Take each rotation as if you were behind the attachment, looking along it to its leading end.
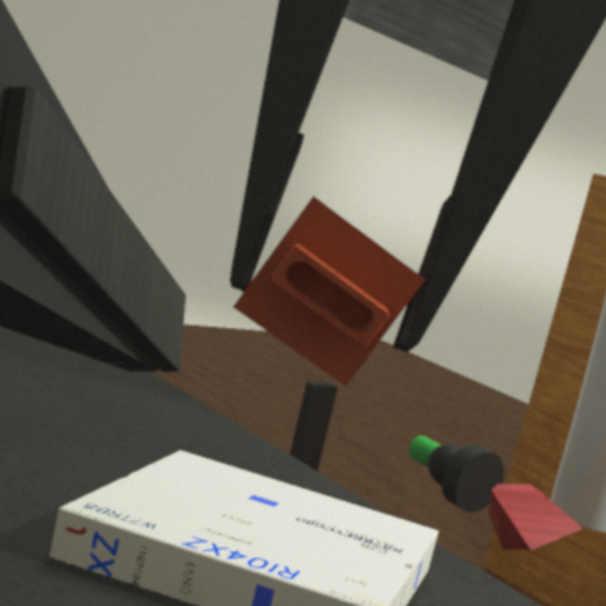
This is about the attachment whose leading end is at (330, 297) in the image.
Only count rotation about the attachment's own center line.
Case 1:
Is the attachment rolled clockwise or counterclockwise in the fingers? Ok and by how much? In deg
counterclockwise, 15°
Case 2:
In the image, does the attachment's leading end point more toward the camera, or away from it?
toward
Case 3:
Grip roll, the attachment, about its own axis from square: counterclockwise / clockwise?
counterclockwise
